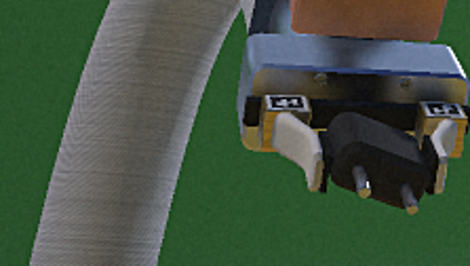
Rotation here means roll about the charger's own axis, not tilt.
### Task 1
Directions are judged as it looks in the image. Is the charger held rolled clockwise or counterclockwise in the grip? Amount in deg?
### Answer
20 deg clockwise
